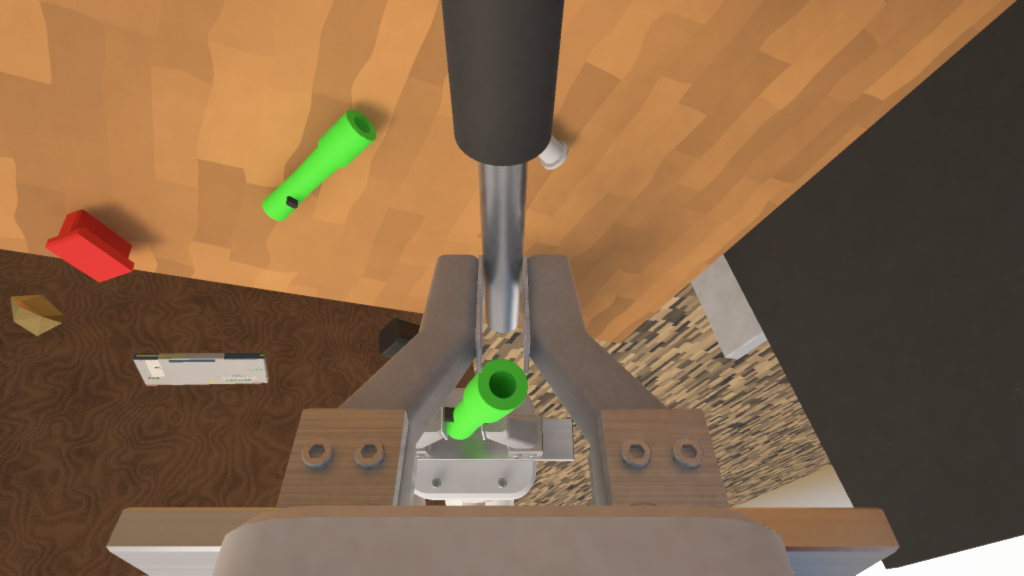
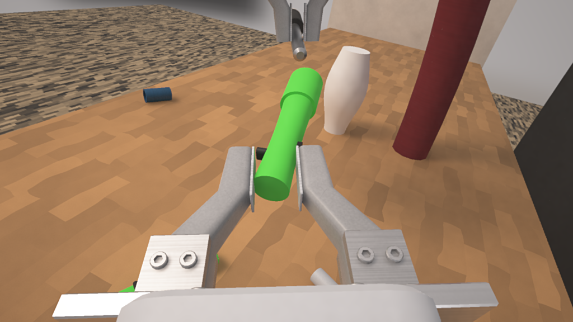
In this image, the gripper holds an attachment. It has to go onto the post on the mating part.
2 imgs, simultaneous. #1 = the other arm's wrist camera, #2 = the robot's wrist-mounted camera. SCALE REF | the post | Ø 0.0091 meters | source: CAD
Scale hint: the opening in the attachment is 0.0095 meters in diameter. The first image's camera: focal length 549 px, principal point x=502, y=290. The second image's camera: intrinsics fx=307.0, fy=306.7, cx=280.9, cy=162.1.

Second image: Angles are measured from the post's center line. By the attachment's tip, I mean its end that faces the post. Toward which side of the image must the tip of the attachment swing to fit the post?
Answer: Left

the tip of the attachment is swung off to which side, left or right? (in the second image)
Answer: right

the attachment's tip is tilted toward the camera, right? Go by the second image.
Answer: yes

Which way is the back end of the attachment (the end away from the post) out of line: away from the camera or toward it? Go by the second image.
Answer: Away from the camera
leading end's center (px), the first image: x=502, y=384
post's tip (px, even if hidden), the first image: x=502, y=321
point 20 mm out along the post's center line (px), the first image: x=502, y=354
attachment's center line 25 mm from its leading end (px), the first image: x=485, y=400
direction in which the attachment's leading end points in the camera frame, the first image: [0.26, -0.39, -0.88]
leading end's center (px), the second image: x=306, y=82
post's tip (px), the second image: x=300, y=55
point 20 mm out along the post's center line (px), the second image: x=302, y=66
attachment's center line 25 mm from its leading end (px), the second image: x=296, y=110
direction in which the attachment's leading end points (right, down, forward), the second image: [0.23, -0.71, 0.67]
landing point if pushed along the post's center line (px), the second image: x=300, y=55
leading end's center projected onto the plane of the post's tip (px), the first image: x=502, y=321
